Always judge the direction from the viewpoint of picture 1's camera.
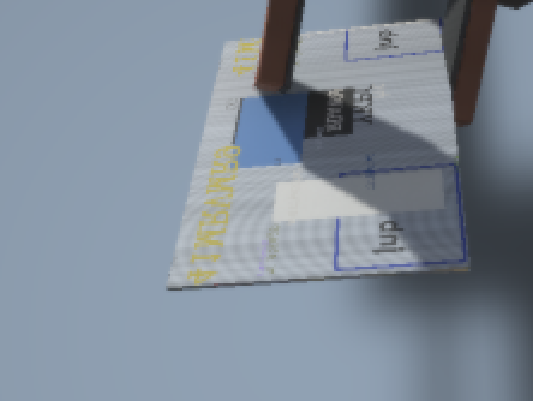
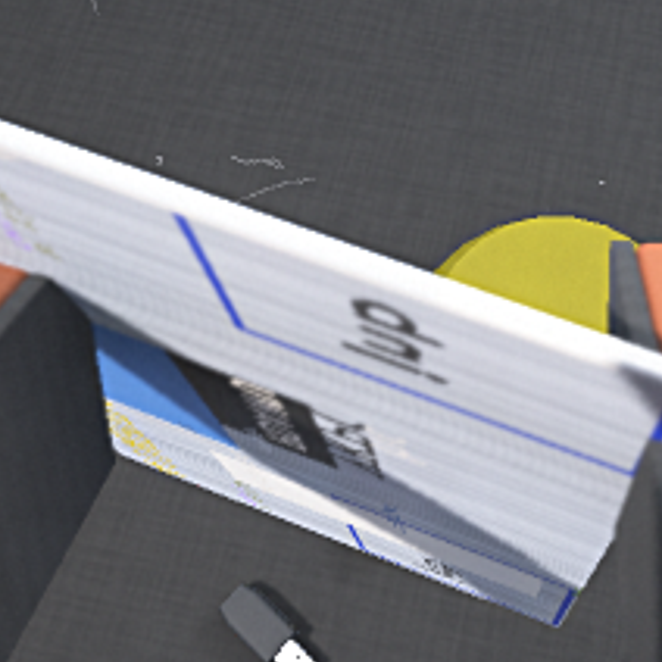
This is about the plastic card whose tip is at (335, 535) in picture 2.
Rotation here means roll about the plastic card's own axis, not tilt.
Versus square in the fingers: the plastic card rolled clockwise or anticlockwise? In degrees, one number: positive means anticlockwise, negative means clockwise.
20.6
